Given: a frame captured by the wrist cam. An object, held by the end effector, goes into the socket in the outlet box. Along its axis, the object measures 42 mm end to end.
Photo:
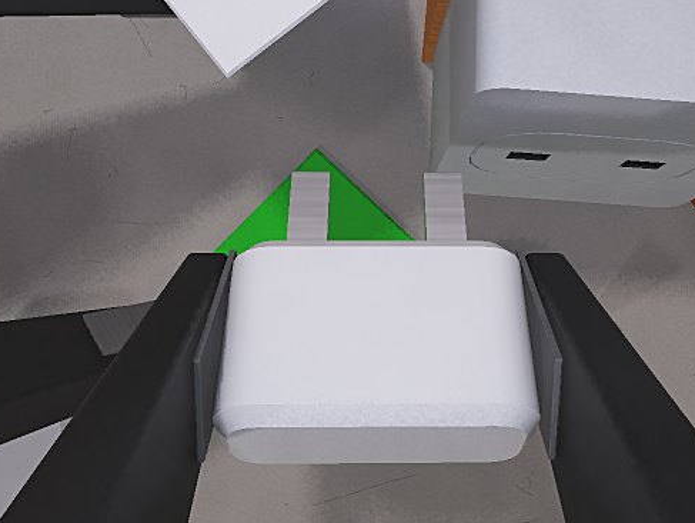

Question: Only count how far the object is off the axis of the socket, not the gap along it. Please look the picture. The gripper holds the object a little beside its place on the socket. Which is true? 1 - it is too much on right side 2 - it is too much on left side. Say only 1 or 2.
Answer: 2
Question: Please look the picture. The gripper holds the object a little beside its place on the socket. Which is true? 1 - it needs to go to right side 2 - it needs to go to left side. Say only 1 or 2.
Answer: 1
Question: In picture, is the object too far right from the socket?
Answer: No
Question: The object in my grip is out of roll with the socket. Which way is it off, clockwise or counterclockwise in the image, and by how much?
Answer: Counterclockwise, by 2°.
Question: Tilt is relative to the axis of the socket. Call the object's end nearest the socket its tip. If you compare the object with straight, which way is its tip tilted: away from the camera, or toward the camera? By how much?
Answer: Away from the camera, 20 degrees
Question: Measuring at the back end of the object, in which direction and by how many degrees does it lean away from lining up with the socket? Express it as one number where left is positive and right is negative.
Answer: -6°
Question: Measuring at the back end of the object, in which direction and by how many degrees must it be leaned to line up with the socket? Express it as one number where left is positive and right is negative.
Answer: +6°
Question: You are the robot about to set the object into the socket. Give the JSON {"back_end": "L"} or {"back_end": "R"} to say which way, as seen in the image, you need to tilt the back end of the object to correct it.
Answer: {"back_end": "L"}
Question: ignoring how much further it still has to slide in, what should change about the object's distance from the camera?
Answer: make it farther
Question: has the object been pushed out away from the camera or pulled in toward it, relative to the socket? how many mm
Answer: pulled in toward the camera, 19 mm
